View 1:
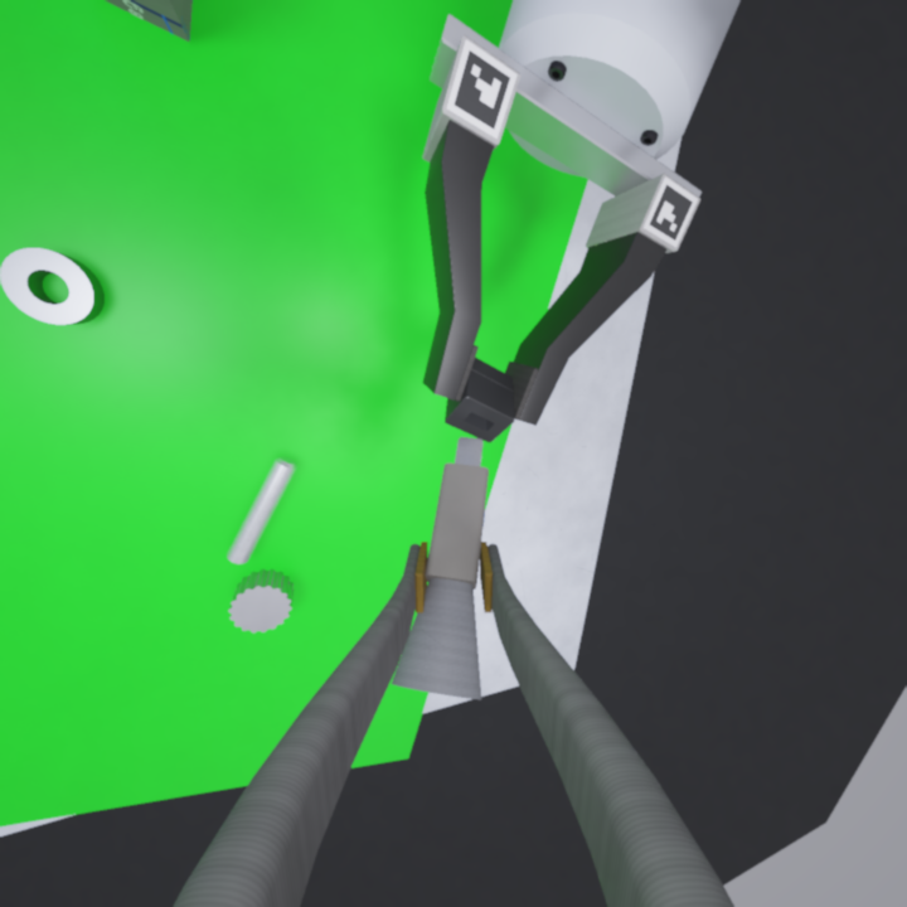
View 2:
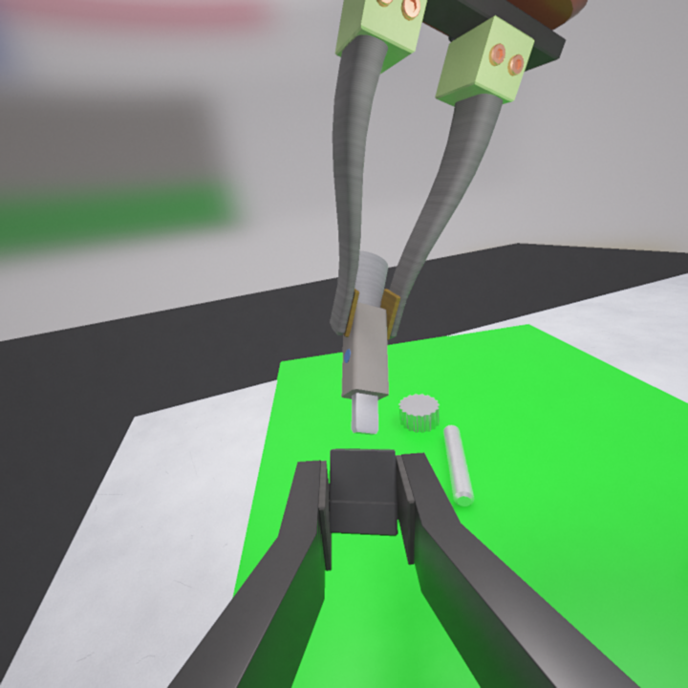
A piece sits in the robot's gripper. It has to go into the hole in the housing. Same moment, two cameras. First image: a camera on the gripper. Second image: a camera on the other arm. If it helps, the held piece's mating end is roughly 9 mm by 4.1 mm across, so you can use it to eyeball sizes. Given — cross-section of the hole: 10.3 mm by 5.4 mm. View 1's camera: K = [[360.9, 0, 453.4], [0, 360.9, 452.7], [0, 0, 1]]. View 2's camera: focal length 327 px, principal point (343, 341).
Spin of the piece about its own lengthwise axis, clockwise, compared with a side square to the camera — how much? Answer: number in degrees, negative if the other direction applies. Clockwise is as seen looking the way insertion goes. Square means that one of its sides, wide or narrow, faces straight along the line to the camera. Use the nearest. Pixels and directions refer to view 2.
-27

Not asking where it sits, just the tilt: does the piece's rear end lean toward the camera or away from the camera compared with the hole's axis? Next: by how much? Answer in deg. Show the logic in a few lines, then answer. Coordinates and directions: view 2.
Tip at (364, 433)
50 mm back along its center line: (364, 313)
If it were straight, that would be at (364, 304)
The difference has a component of 7.3 px away from the camera
At about 0.93 px/mm, that's 7.3 / 0.93 = 7.8 mm
Its rear end leans asin(7.8 / 50) = 9° that way, so its tip points toward the camera
Answer: away, 9°

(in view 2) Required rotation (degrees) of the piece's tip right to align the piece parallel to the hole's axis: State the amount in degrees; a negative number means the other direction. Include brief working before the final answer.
Tip at (364, 433)
50 mm back along its center line: (364, 313)
If it were straight, that would be at (364, 304)
The difference has a component of 0.6 px right
At about 2.43 px/mm, that's 0.6 / 2.43 = 0.2 mm
Its rear end leans asin(0.2 / 50) = 0° that way
Answer: 0

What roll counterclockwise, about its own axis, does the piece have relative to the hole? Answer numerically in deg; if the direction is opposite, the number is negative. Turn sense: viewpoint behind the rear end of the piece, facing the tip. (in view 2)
31

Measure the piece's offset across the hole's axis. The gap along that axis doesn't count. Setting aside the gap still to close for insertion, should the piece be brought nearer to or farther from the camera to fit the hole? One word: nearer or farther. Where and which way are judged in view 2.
nearer
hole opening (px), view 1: (479, 422)
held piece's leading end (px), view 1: (471, 440)
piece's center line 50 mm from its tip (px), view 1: (451, 583)
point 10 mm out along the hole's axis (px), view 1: (478, 443)
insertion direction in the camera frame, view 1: [0.07, -0.78, 0.62]
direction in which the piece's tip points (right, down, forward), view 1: [0.14, -0.86, 0.50]
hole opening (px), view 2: (363, 449)
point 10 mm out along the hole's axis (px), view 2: (363, 418)
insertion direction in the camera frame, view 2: [-0.01, 0.96, -0.29]
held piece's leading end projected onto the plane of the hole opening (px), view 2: (364, 448)
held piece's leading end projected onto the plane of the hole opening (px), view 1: (471, 429)

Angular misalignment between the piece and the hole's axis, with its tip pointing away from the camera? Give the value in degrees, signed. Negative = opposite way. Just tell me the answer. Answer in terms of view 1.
-8

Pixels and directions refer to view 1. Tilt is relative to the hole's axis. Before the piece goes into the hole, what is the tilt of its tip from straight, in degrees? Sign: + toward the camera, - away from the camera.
+8°
